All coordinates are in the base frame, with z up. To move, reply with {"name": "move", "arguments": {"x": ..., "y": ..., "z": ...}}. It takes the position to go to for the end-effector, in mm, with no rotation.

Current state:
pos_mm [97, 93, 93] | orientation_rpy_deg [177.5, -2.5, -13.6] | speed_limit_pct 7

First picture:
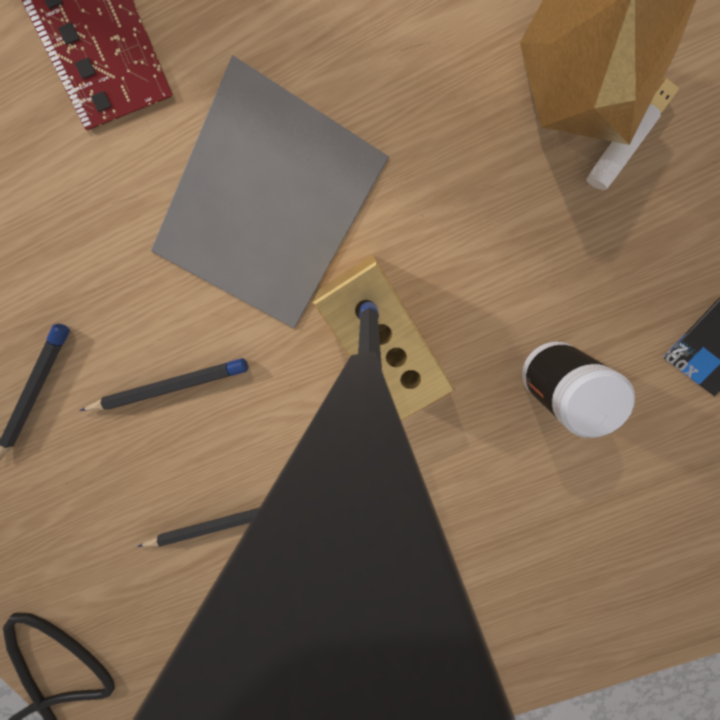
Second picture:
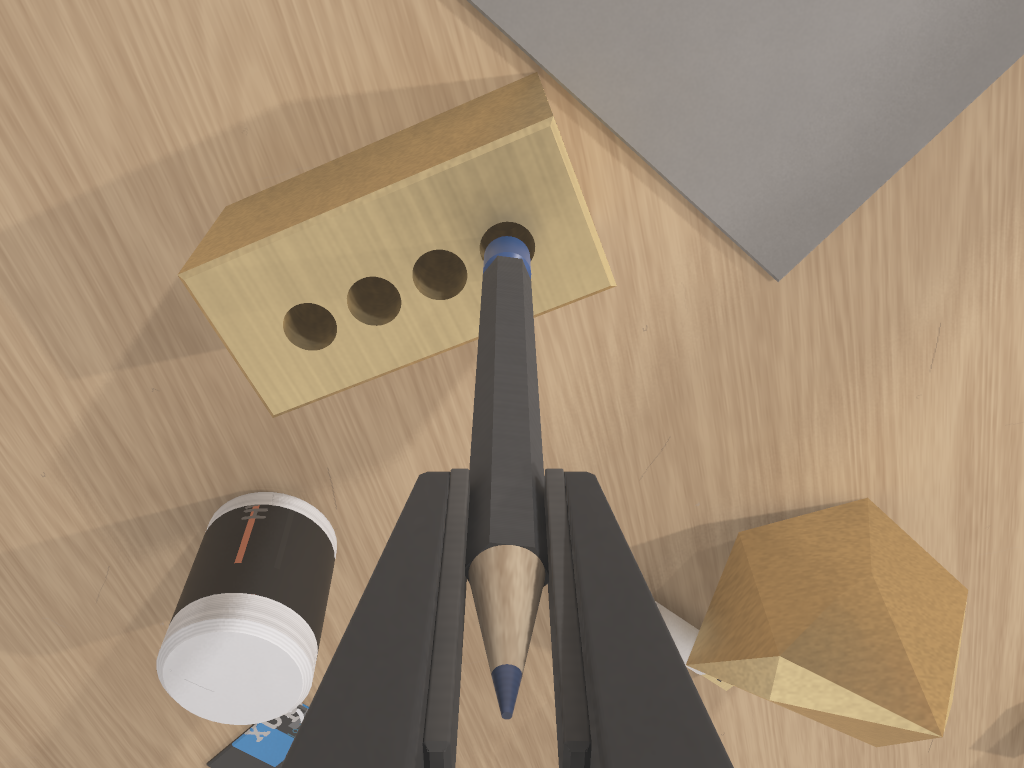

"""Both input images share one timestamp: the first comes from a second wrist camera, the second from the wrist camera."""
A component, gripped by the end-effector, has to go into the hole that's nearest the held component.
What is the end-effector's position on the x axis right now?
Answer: 97 mm
